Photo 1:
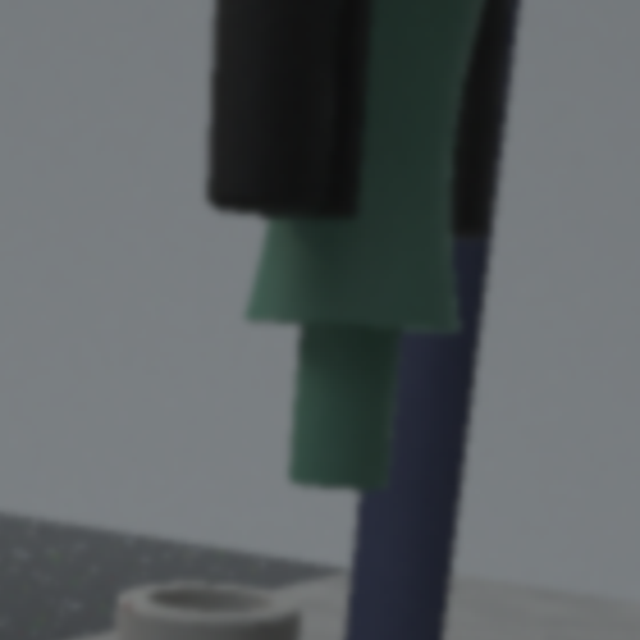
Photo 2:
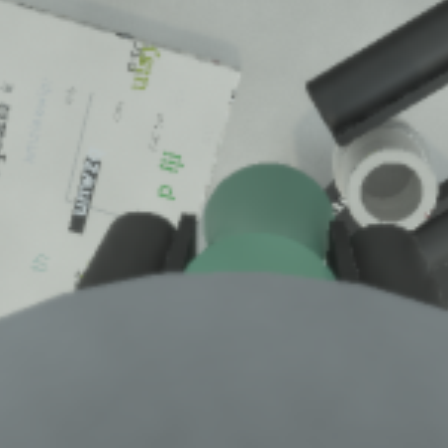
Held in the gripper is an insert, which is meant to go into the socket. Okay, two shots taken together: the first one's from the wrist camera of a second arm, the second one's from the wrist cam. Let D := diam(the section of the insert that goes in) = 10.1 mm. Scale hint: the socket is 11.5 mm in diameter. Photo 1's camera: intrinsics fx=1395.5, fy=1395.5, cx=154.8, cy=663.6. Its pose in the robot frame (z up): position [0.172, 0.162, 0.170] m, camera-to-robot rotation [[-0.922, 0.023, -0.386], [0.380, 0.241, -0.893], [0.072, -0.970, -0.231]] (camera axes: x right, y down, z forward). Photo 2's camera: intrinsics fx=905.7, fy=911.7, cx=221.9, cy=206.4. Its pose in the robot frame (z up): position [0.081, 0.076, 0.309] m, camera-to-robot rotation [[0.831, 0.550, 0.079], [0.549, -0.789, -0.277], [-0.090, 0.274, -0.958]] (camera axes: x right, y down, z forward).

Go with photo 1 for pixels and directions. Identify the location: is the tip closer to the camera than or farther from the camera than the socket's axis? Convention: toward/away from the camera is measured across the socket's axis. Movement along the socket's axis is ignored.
farther
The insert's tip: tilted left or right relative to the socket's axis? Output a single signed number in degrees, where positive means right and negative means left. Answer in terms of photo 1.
0
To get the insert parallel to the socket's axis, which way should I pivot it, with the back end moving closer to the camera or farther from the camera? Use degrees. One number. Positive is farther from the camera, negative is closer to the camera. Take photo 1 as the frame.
-1
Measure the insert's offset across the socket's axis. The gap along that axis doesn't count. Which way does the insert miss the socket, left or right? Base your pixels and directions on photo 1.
right
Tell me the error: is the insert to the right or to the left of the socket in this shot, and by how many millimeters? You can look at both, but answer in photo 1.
To the right, 11.4 millimeters
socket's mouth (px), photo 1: [210, 599]
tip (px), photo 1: [337, 485]
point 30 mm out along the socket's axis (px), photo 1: [228, 254]
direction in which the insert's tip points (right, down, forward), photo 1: [-0.05, 0.97, 0.22]
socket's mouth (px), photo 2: [391, 192]
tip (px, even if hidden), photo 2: [272, 198]
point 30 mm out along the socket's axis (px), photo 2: [412, 248]
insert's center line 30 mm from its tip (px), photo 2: [265, 259]
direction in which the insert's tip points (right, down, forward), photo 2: [0.09, -0.29, 0.95]
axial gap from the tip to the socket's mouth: 9.0 mm
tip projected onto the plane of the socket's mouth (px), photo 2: [273, 184]
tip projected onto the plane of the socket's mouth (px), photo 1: [331, 573]
